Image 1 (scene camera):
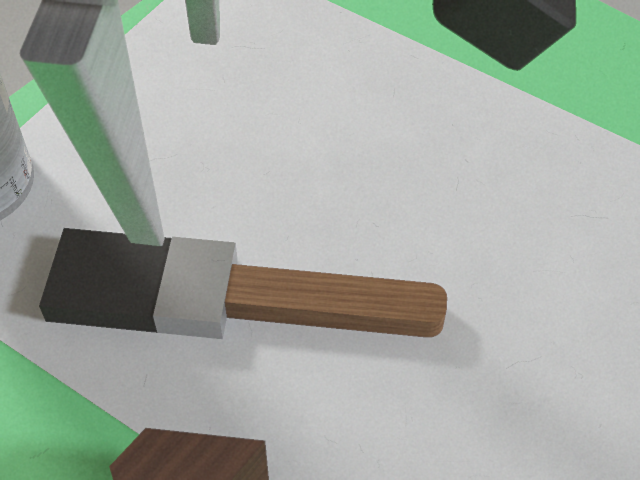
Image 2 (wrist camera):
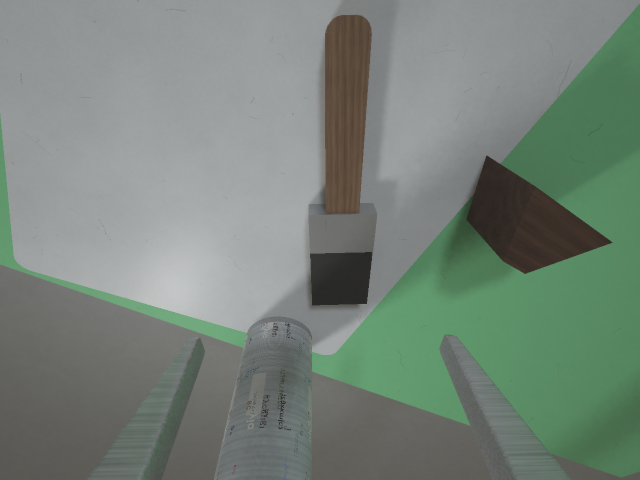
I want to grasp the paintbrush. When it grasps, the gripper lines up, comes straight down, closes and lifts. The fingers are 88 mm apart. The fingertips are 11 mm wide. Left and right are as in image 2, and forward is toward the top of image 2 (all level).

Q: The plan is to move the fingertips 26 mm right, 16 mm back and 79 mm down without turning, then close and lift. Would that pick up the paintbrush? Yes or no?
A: Yes

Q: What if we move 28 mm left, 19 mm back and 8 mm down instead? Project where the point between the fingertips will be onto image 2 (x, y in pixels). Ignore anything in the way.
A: (255, 355)
